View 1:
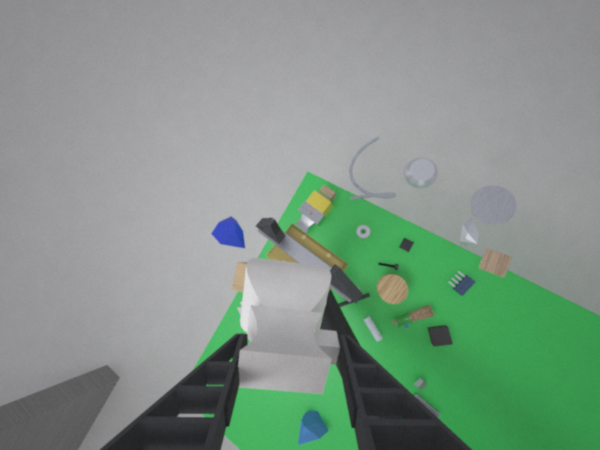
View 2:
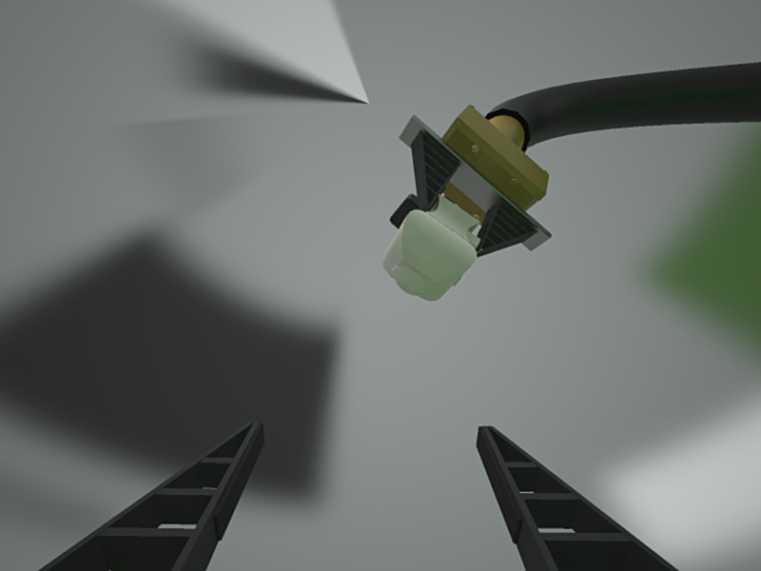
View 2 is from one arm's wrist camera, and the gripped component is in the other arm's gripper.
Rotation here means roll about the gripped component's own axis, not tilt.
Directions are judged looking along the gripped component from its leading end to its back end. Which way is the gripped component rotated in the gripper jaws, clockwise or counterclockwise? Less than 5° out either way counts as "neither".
Counterclockwise

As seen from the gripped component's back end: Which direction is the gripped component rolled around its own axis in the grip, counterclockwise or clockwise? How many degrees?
Clockwise, 8°

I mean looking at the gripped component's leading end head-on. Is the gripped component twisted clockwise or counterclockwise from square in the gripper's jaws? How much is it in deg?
Counterclockwise, 8°

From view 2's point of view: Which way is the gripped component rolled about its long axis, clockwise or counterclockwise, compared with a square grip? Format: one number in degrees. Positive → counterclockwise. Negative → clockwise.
8
